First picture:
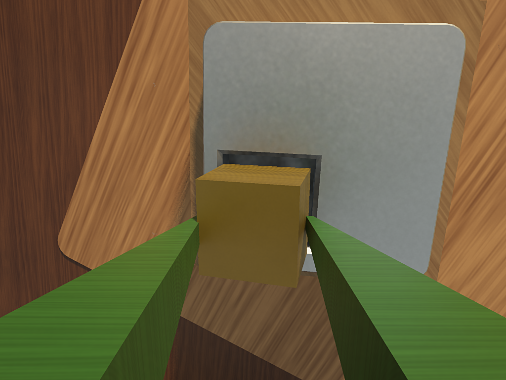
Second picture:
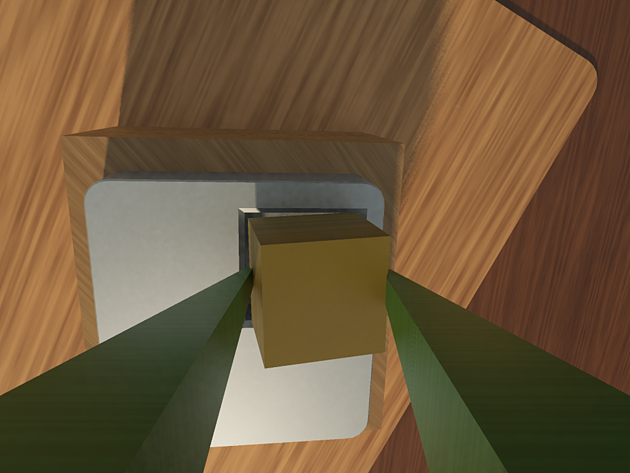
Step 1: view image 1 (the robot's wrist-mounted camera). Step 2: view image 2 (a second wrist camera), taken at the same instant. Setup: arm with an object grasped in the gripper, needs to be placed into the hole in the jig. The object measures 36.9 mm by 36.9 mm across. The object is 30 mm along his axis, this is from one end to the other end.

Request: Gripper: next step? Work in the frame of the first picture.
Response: Swing the object's back end 7° to the right, pivoting on its leading end. Shift the object 0.17 cm nearer to the camera. Then guide it straight in.
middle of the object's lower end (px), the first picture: [265, 208]
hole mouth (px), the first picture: [266, 202]
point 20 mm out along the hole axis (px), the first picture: [260, 217]
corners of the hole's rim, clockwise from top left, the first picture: [221, 154], [316, 159], [309, 249], [220, 241]
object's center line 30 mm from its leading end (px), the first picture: [246, 233]
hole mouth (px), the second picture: [302, 269]
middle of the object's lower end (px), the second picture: [303, 267]
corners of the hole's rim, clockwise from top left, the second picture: [244, 213], [361, 214], [354, 319], [245, 322]
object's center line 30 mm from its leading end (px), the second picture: [327, 302]
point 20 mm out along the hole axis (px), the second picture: [309, 291]
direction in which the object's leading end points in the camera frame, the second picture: [-0.25, -0.27, 0.93]
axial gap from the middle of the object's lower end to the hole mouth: 0.25 cm
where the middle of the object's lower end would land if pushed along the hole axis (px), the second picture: [302, 264]
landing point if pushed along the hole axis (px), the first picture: [266, 206]
